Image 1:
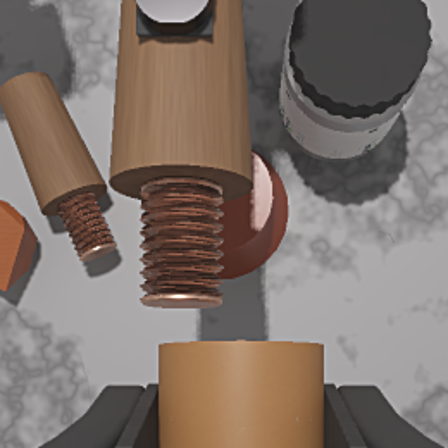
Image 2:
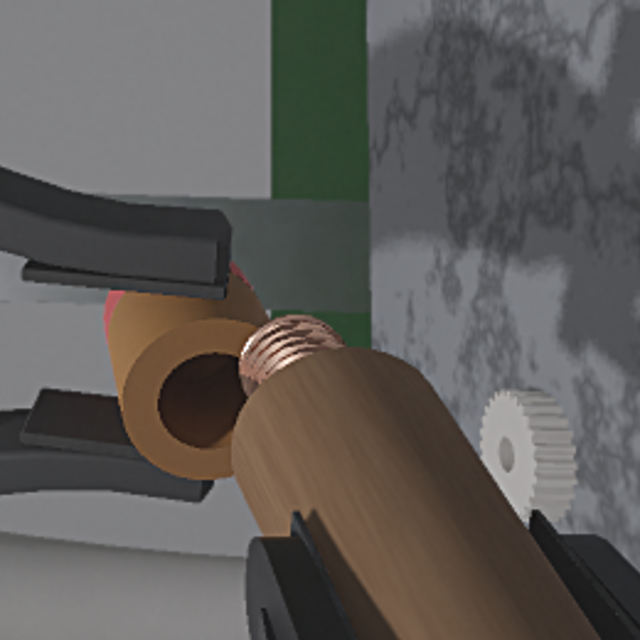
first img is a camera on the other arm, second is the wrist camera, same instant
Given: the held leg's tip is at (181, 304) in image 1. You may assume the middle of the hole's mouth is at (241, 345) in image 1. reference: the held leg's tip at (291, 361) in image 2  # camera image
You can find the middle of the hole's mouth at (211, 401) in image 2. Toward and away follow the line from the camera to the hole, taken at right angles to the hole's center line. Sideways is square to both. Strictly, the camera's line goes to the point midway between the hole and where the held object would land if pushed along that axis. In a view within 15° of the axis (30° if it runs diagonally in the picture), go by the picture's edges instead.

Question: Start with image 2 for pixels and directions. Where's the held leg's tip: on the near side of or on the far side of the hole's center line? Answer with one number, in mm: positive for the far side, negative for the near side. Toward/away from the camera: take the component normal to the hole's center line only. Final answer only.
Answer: -6
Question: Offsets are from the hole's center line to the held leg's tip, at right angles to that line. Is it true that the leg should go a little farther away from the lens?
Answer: Yes
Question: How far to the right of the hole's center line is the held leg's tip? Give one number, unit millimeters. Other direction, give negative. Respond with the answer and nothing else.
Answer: 13
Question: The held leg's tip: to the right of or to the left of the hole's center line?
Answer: right
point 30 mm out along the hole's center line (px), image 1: (241, 173)
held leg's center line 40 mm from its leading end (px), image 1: (182, 93)
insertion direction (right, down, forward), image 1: [0.00, 1.00, -0.02]
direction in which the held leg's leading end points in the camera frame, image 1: [0.00, 1.00, -0.02]
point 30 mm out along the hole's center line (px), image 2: (256, 520)
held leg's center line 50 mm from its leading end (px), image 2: (427, 599)
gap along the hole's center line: 8 mm
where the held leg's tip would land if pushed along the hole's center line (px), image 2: (277, 336)
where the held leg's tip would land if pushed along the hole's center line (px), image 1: (181, 347)
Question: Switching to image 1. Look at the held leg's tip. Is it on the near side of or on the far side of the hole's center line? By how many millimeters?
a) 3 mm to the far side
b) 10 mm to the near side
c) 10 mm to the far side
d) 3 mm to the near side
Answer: c
